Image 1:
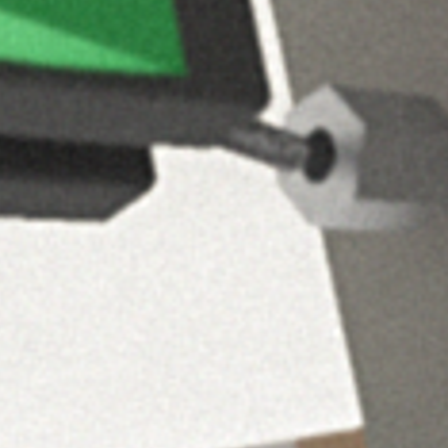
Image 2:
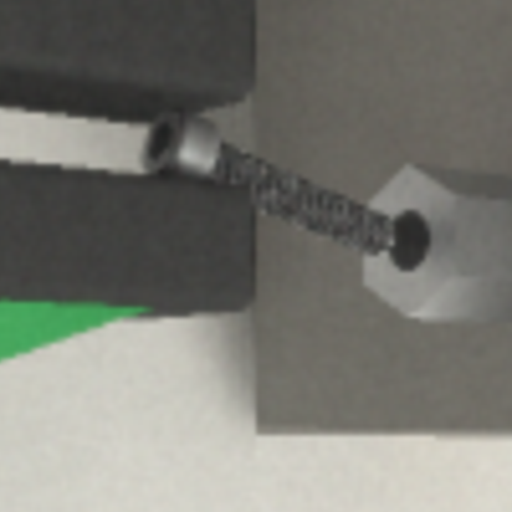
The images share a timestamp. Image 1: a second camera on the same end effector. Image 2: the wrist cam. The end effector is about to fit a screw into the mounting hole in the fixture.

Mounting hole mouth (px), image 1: (317, 155)
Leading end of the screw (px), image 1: (291, 153)
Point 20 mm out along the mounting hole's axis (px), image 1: (79, 135)
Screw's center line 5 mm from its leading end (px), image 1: (248, 137)
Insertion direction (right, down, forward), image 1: [0.80, 0.00, 0.60]
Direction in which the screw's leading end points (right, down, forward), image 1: [0.63, 0.13, 0.77]
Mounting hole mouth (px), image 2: (408, 240)
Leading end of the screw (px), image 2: (380, 237)
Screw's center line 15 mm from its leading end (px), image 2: (192, 155)
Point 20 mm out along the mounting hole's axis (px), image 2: (156, 219)
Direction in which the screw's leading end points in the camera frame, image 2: [0.80, 0.27, 0.53]
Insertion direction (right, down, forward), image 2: [0.80, 0.00, 0.60]
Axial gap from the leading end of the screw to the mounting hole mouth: 2.4 mm
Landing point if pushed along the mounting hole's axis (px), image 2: (408, 240)
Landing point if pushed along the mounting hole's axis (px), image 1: (318, 156)
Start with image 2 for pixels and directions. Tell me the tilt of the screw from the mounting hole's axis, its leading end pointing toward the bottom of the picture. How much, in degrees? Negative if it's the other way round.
15
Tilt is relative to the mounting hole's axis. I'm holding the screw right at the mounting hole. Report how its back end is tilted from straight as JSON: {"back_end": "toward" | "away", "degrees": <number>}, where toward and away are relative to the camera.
{"back_end": "away", "degrees": 5}
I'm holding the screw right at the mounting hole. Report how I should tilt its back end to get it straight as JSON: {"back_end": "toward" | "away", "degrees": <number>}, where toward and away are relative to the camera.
{"back_end": "toward", "degrees": 5}
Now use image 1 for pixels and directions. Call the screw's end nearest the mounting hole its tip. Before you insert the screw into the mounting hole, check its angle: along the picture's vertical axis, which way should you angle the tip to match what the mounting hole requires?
Up
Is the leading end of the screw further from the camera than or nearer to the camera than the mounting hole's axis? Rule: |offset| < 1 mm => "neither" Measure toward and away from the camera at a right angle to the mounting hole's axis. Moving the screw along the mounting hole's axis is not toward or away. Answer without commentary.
neither
